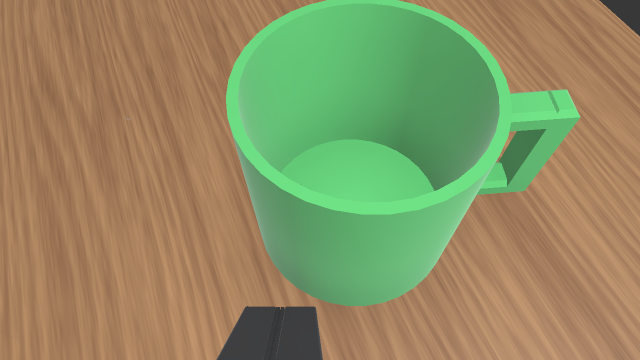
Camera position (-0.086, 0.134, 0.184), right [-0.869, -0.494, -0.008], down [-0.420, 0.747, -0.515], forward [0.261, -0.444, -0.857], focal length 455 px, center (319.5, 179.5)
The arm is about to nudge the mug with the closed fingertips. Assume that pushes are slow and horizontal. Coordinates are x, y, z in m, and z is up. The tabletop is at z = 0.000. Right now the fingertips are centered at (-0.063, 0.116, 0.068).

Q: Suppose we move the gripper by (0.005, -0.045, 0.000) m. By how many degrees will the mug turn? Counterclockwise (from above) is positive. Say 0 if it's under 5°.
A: 0
